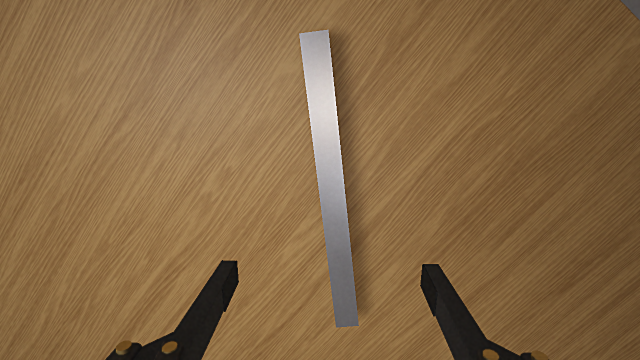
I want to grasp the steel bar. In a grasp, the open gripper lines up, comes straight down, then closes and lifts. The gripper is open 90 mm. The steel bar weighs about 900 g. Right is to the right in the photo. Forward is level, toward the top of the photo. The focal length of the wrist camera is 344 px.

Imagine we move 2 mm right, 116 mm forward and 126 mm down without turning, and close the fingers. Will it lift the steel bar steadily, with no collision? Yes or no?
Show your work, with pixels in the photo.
Open fingertips: [273, 43] and [394, 43]
Their height above the table: 6 mm
Way in: clear.
The fingers overlap it by 17 mm from their tips.
Width at the pads: 21 mm
Once gripped, the pads press on it head-on.
Weight: about 900 g
Center of mass: [332, 193], 117 mm horizontally from the middle of where it's gripped
That's more twist than the pads can resist.
Answer: No

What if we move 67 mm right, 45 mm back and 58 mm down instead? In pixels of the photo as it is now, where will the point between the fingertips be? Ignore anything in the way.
[426, 286]

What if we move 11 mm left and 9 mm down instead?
[308, 263]

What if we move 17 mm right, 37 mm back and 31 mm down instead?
[356, 299]

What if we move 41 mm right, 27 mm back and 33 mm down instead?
[397, 283]
